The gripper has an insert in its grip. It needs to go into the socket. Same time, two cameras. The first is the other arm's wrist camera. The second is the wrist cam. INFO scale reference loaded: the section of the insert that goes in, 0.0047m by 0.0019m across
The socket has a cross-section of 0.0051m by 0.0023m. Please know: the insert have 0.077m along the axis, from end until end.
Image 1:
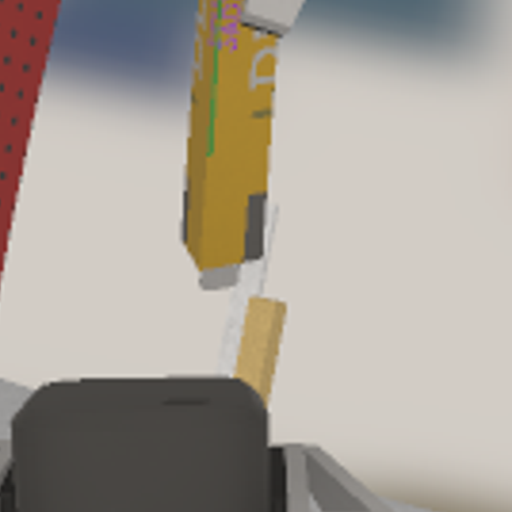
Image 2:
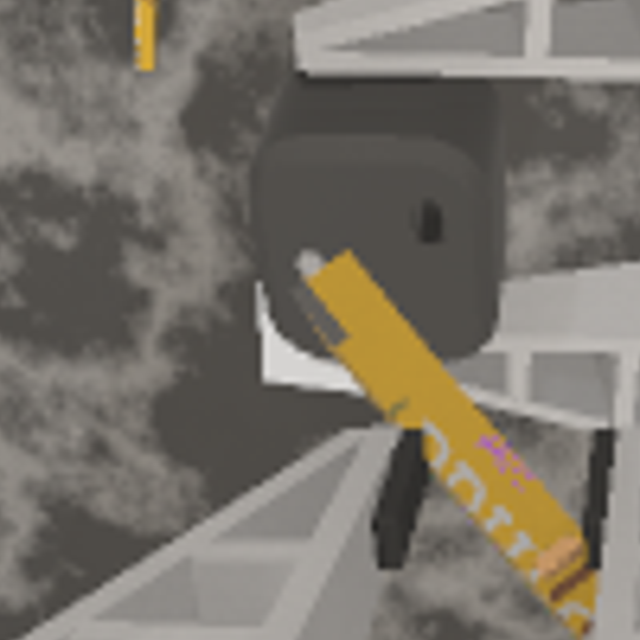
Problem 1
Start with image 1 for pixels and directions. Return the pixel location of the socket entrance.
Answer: [186, 402]
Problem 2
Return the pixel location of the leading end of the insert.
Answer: [219, 284]
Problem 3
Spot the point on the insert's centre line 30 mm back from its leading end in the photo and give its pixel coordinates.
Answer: [235, 45]
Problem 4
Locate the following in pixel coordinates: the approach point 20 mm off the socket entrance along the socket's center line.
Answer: [181, 216]
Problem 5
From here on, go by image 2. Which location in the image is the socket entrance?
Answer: [428, 224]
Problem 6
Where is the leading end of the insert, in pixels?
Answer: [313, 270]
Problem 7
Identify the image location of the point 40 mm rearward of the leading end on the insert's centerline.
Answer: [544, 546]
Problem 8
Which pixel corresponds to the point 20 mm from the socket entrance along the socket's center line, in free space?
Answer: [402, 367]
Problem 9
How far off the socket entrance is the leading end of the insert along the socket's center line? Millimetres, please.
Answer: 12.1 mm
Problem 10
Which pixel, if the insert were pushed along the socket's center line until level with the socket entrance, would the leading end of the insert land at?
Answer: [335, 188]
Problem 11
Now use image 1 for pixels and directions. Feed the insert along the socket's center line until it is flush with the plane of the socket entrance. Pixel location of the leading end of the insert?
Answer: [221, 386]
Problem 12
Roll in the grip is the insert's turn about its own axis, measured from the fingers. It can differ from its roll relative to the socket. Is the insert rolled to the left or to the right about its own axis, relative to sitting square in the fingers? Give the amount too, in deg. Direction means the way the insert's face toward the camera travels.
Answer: Hard to tell from this view: somewhere between 1° left and 30° right. A closer look or another angle would help.
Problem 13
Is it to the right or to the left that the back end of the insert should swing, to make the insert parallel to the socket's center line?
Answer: Left
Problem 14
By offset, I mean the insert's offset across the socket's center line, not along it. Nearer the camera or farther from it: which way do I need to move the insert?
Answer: Nearer the camera.
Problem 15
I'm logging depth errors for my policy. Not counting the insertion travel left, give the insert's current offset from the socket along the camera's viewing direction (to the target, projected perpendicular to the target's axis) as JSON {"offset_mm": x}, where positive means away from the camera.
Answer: {"offset_mm": 8.6}
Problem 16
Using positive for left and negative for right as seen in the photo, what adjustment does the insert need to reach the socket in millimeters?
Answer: +4.0 mm
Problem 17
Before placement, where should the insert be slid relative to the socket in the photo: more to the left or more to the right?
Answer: It should be slid more to the left.
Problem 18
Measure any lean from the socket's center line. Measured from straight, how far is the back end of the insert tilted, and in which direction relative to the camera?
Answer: 34°, toward the camera
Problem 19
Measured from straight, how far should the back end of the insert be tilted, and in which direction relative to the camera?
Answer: 34°, away from the camera
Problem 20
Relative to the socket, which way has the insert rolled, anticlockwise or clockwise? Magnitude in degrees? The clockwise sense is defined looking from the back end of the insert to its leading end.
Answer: Unclear from this view: somewhere between 3° anticlockwise and 34° anticlockwise. I'd look again from closer, or from another side.
